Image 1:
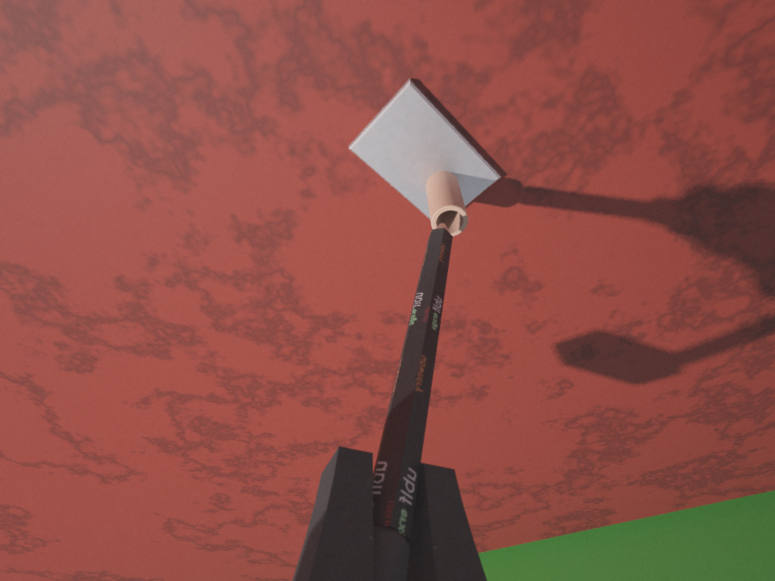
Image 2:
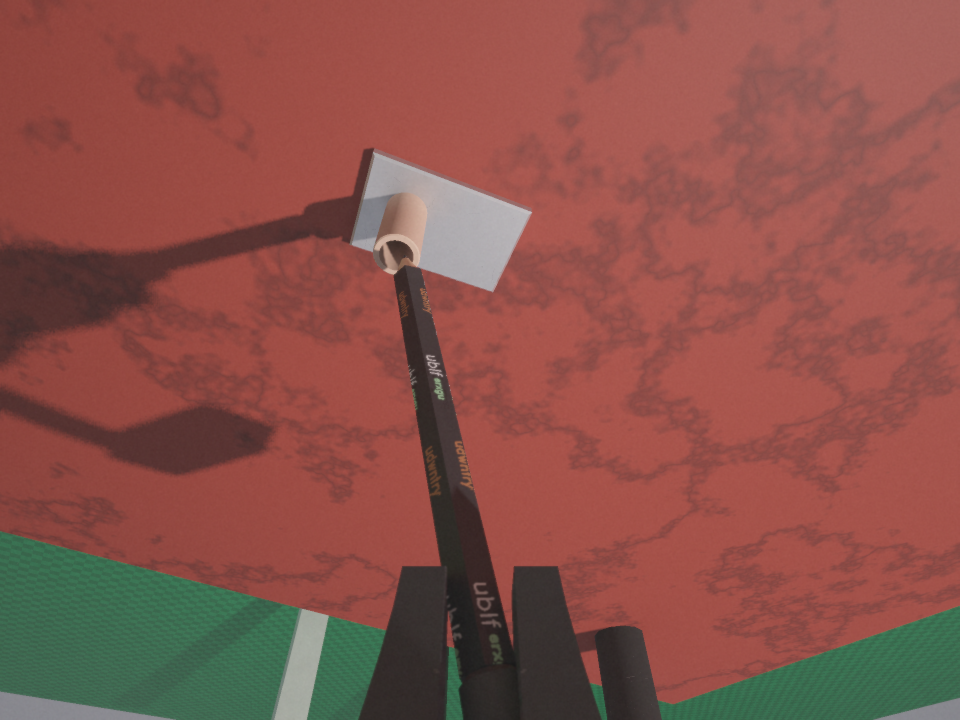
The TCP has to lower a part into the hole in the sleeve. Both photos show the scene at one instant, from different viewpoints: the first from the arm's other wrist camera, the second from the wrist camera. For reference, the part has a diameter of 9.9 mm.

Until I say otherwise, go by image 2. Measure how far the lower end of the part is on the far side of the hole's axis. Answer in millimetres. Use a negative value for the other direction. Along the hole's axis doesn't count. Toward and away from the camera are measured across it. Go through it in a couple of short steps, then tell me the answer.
Image 2: leading end at (404, 256), hole at (396, 255)
Image 1: leading end at (443, 222), hole at (449, 222)
Let g be the gap along the axis, d the offset away from image 2's camera, and s the offset to the right in image 2
s ≈ 2.6 mm
In image 2 it looks -0.4 mm out along the axis: 0.52 g + 0.86 d - 0.01 s = -0.4
In image 1 it looks -0.4 mm out along the axis: 0.54 g - 0.49 d - 0.68 s = -0.4
Solving: g = 1.4 mm, d = -1.3 mm
Answer: -1.3
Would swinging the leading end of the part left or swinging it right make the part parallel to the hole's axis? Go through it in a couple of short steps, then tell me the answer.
Leading end at (404, 256)
50 mm back along its center line: (424, 355)
If it were straight, that would be at (383, 357)
The difference has a component of 39.8 px right
At about 3.96 px/mm, that's 39.8 / 3.96 = 10.1 mm
Its tail end leans asin(10.1 / 50) = 12° that way, so its leading end points left
Answer: Right
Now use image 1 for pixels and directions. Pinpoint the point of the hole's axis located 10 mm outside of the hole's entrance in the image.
(452, 235)
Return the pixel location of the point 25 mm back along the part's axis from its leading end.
(437, 253)
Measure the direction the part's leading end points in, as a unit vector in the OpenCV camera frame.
[0.19, -0.58, 0.79]
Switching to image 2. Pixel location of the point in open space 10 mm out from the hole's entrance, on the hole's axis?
(392, 272)
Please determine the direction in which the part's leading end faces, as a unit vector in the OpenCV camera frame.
[-0.21, -0.65, 0.73]
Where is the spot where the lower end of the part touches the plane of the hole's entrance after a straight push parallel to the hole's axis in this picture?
(404, 254)
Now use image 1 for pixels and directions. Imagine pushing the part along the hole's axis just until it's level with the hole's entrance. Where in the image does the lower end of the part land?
(442, 220)
